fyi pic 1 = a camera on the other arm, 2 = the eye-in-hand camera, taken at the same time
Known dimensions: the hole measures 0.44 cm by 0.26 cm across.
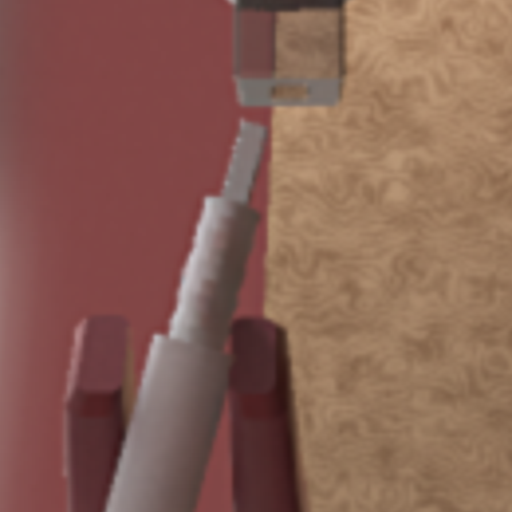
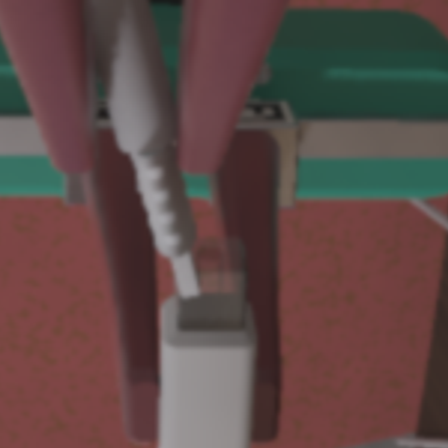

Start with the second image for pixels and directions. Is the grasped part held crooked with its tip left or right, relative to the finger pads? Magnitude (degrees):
right, 15°
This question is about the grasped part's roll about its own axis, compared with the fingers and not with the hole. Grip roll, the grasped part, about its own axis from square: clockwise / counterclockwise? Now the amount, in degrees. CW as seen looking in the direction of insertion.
Can't tell exactly from this view: probably between 21° clockwise and 18° counterclockwise. I'd look again from closer, or from another side.
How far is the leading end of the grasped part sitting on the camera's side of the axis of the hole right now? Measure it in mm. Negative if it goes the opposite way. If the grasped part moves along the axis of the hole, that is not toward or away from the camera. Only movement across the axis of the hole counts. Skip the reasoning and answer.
11
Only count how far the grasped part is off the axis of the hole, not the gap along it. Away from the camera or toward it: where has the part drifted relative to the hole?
Toward it
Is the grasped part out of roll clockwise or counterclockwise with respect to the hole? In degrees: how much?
Hard to tell from this view: somewhere between 10° clockwise and 30° counterclockwise. A closer look or another angle would help.
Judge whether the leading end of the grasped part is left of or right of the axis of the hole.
left
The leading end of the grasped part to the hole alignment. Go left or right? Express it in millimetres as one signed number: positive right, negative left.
2
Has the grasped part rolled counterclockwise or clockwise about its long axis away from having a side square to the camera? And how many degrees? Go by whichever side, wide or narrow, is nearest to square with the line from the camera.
Hard to tell from this view: probably between 37° clockwise and 2° counterclockwise. I'd look again from closer, or from another side.
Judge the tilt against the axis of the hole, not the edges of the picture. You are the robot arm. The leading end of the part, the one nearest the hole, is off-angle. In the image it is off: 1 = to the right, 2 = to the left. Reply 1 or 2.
1
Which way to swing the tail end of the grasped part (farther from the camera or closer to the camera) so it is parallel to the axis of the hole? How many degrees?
farther, 3°
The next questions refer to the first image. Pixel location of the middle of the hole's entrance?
(290, 92)
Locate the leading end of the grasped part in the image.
(255, 127)
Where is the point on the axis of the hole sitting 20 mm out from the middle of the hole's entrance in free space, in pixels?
(290, 362)
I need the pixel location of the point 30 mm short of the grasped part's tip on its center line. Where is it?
(157, 487)
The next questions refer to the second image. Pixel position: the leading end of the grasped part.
(190, 287)
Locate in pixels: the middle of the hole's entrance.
(210, 252)
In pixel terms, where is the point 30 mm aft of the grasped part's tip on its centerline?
(121, 29)
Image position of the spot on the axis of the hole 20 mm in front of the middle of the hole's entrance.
(216, 88)
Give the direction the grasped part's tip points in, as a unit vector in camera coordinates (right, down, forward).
[0.24, 0.91, 0.34]
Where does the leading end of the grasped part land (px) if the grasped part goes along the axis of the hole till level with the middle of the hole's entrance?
(190, 291)
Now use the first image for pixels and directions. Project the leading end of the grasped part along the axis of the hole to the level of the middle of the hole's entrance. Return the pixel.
(255, 121)
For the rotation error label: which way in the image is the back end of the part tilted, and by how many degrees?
Left, 15°
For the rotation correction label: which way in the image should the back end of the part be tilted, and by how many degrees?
Right, 15°
